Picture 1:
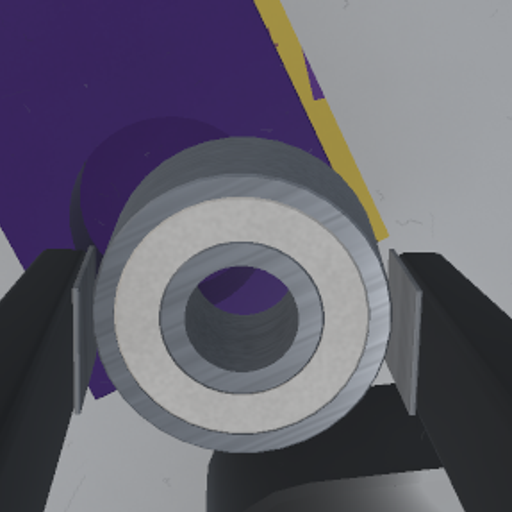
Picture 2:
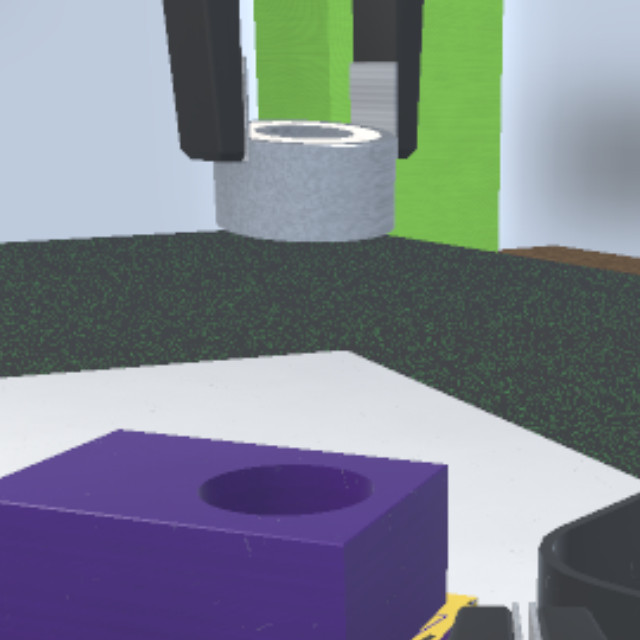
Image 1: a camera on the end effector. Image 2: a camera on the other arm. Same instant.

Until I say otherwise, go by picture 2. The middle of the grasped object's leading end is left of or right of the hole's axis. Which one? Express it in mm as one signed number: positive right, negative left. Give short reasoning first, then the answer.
Leading end at [306, 223], hole at [287, 488]
Gap along the axis ≈ 52.1 mm
Pushed straight in, it lands at [313, 473]
Its miss has a component of 27.0 px right
Scale that way ≈ 4.81 px/mm
Offset = 27.0 / 4.81 = 5.6 mm
Answer: 5.6
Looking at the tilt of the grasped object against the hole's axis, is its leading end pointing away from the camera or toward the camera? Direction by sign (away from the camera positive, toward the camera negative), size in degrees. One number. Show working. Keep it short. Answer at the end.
If it were straight, the grasped object would be seen about 84° from end-on
It's seen about 79° from end-on
Its tail end leans 84 - 79 = 5° toward the camera, so its leading end points away from the camera
Answer: 5
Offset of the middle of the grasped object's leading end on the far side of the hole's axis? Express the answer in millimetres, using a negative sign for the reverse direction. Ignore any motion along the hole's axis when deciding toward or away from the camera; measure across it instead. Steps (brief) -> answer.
Picture 2: leading end at [306, 223], hole at [287, 488]
Picture 1: leading end at [243, 267], hole at [170, 217]
Let g be the gap along the axis, d the offset away from picture 2's camera, and s the offset to the right in picture 2
s ≈ 5.6 mm
In picture 2 it looks 53.0 mm out along the axis: 0.96 g + 0.29 d = 53.0
In picture 1 it looks 5.3 mm out along the axis: 0.22 g - 0.84 d + 0.49 s = 5.3
Solving: g = 52.0 mm, d = 10.6 mm
Answer: 10.6
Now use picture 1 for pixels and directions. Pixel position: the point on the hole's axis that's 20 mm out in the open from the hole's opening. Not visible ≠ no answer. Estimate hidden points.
[167, 245]
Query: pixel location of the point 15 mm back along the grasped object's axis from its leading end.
[241, 311]
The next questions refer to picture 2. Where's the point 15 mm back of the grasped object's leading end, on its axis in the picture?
[304, 145]
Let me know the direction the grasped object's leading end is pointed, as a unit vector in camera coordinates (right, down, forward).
[-0.06, 0.90, 0.44]
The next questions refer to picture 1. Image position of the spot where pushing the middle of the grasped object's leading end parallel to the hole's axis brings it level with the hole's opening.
[233, 189]
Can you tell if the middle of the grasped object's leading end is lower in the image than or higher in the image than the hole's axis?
higher
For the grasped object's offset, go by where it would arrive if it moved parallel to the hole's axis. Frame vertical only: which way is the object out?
Toward the top
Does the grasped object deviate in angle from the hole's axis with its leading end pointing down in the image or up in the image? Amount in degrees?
up, 5°
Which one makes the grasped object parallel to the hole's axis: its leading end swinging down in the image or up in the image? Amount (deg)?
down, 5°
